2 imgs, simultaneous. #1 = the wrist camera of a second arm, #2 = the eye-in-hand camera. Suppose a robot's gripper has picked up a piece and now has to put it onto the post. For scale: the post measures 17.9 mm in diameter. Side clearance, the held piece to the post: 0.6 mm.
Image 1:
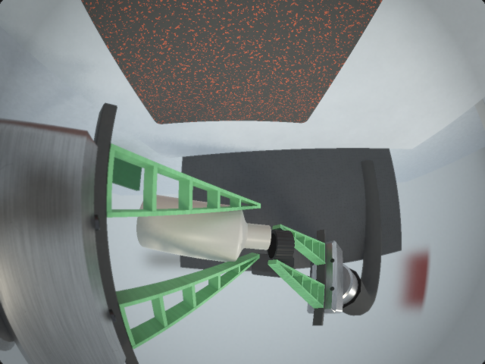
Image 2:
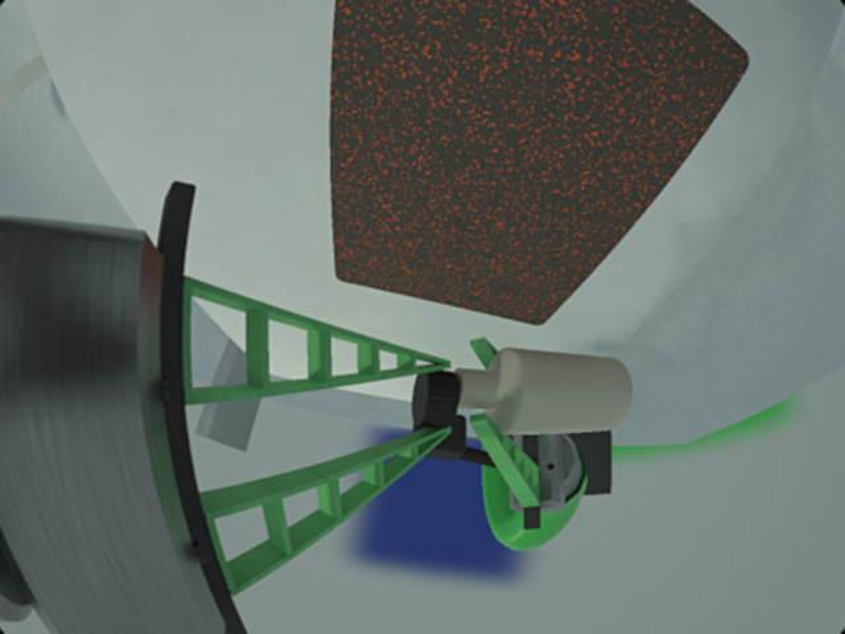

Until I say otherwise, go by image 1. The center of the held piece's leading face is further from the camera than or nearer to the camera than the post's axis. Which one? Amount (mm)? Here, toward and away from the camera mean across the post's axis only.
Further, 2.3 mm
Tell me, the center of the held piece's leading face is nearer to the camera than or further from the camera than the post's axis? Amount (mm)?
Further, 2.3 mm
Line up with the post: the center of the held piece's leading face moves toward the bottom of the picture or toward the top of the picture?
Up
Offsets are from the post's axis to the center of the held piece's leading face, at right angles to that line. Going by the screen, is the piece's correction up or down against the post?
The correction is up on the screen.
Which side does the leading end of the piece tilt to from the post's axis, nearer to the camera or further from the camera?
Nearer
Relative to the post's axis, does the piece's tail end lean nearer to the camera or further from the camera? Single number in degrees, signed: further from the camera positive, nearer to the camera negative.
3.9
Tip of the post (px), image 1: (268, 237)
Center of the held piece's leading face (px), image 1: (271, 246)
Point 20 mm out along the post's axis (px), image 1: (293, 239)
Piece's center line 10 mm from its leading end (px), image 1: (284, 246)
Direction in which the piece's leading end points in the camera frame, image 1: [-0.98, -0.14, -0.13]
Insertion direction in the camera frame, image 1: [-0.99, -0.13, -0.07]
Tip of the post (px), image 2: (455, 388)
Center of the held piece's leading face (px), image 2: (448, 399)
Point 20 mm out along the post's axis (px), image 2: (410, 384)
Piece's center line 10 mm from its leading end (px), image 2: (425, 397)
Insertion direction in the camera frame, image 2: [0.98, 0.12, 0.18]
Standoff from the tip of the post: 3.9 mm
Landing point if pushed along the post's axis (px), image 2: (456, 400)
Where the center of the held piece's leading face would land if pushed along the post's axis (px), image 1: (266, 245)
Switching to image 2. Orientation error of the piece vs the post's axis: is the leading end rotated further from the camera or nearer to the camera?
Further
